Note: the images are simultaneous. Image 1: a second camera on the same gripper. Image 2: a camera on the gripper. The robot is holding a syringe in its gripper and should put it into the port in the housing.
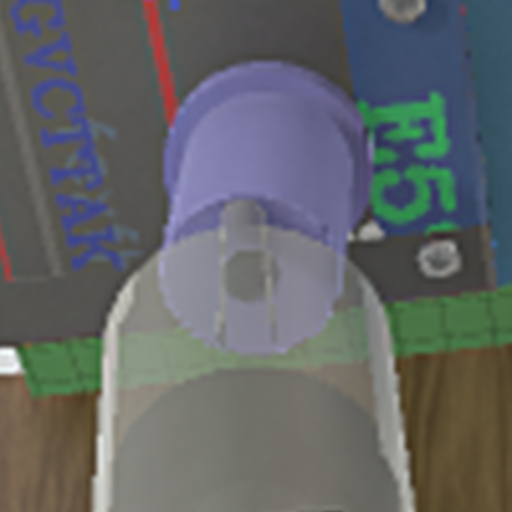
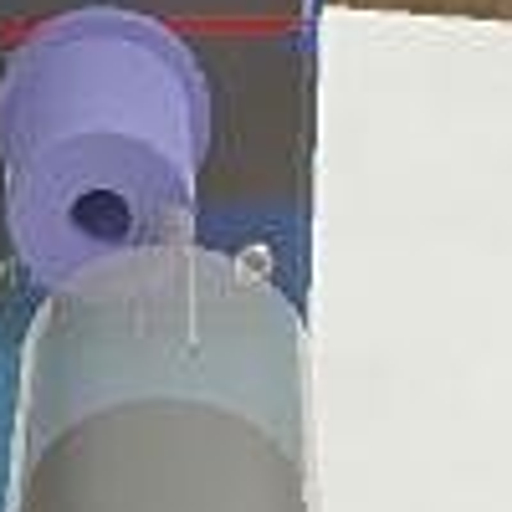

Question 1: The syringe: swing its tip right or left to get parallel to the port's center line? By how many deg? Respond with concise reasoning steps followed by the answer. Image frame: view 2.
Tip at (169, 223)
30 mm back along its center line: (166, 413)
If it were straight, that would be at (176, 382)
The difference has a component of 9.8 px left
At about 12.73 px/mm, that's 9.8 / 12.73 = 0.8 mm
Its tail end leans asin(0.8 / 30) = 2° that way, so its tip points right
Answer: left, 2 deg
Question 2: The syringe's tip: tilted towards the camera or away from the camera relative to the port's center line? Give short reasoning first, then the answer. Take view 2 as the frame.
If it were straight, the syringe would be seen about 24° from end-on
It's seen about 29° from end-on
Its tail end leans 29 - 24 = 5° away from the camera, so its tip points towards the camera
Answer: towards
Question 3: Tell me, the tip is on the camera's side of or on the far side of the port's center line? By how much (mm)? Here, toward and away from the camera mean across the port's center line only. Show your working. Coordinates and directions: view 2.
View 2: tip at (169, 223), port at (100, 218)
View 1: tip at (243, 217), port at (251, 277)
Let g be the gap along the axis, d the offset away from view 2's camera, and s the offset to the right in view 2
s ≈ 6.2 mm
In view 2 it looks 0.2 mm out along the axis: 0.4 g + 0.91 d - 0.03 s = 0.2
In view 1 it looks -5.1 mm out along the axis: 0.47 g - 0.27 d - 0.84 s = -5.1
Solving: g = 0.4 mm, d = 0.3 mm
Answer: far side, 0.3 mm
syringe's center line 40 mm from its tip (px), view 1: (251, 460)
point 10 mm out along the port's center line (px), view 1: (242, 330)
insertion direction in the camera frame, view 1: [0.07, -0.61, 0.79]
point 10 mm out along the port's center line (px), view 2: (99, 267)
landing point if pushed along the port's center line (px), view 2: (169, 221)
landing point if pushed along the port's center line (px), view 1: (243, 216)
